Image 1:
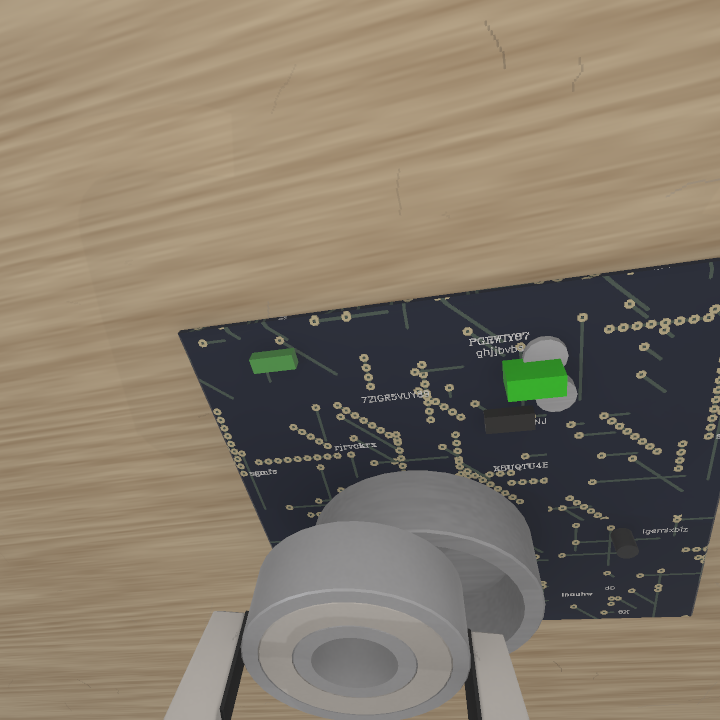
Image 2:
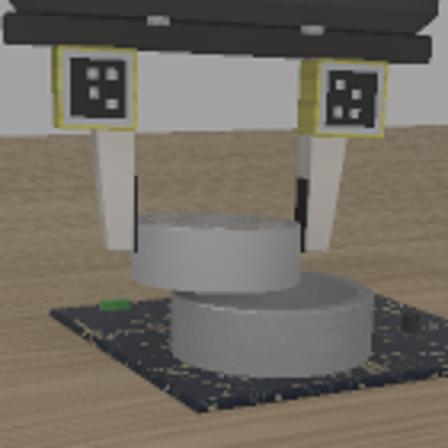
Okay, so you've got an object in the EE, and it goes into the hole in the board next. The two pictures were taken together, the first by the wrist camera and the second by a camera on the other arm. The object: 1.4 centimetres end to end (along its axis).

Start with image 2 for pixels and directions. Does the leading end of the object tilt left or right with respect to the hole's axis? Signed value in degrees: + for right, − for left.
-1
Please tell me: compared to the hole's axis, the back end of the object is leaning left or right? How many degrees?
Right, 1°
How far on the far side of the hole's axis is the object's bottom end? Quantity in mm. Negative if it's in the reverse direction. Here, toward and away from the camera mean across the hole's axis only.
2
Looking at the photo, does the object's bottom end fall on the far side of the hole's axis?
Yes
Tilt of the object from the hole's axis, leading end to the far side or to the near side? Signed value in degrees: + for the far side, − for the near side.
-3
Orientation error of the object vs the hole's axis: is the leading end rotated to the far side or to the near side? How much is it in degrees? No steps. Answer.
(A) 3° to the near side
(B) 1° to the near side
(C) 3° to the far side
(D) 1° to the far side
A
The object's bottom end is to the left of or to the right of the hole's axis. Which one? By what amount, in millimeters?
Left, 14 mm
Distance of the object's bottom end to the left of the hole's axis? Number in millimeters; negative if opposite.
14
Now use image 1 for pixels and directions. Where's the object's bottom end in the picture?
(359, 593)
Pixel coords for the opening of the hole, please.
(421, 609)
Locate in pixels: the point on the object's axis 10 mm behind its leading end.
(355, 642)
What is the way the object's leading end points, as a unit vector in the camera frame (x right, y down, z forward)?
[0.06, -0.51, 0.86]
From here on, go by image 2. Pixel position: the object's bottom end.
(215, 279)
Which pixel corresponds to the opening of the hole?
(272, 288)
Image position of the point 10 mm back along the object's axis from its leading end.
(216, 237)
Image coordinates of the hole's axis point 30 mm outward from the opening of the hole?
(276, 158)
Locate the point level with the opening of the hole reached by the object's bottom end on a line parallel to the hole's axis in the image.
(215, 285)
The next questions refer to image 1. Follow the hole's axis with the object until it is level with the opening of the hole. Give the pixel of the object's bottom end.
(359, 586)
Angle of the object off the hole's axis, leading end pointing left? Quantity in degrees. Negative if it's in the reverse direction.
2
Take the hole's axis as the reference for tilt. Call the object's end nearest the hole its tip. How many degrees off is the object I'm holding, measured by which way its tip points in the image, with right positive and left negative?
-2°
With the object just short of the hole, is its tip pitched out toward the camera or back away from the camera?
Back away from the camera
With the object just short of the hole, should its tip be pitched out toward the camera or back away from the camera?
Out toward the camera
